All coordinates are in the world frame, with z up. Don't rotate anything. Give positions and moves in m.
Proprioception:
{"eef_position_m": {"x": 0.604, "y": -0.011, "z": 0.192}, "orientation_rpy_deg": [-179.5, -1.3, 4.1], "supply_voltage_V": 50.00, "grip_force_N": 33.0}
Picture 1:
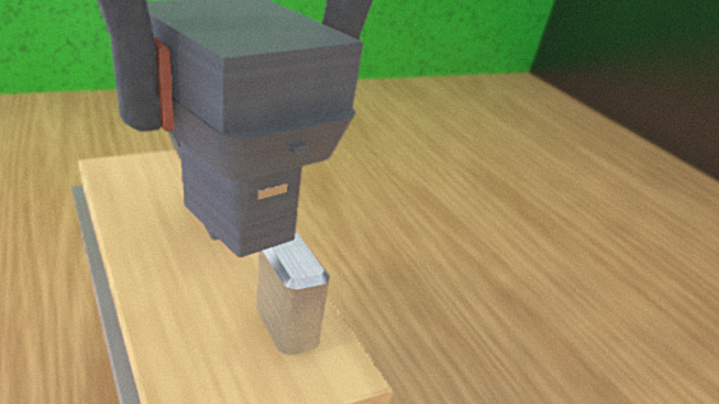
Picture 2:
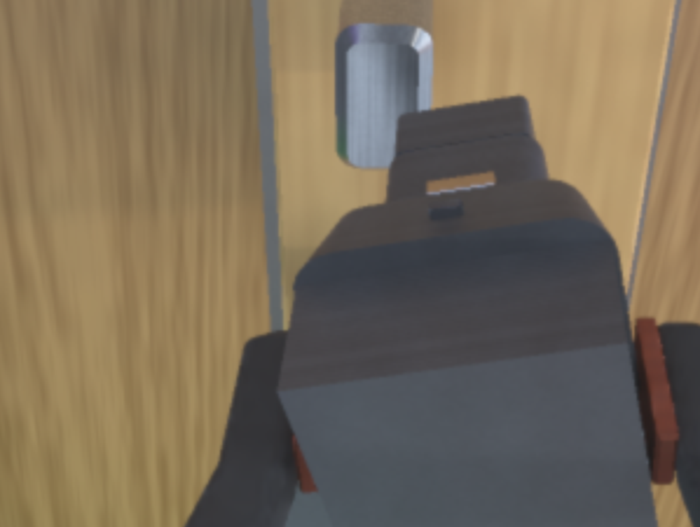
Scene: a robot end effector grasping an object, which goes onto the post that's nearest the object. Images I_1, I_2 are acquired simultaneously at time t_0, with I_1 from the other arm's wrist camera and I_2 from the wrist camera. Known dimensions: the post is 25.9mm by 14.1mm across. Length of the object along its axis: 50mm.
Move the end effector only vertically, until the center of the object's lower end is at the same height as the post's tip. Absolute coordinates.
{"x": 0.604, "y": -0.011, "z": 0.184}
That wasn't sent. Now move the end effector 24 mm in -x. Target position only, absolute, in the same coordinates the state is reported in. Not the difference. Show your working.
Now at {"x": 0.604, "y": -0.011, "z": 0.192}
Move by {"x": -0.024, "y": 0.000, "z": 0.000}
x: 0.604 - 0.024 = 0.580
y: -0.011 + 0.000 = -0.011
z: 0.192 + 0.000 = 0.192
Answer: {"x": 0.580, "y": -0.011, "z": 0.192}
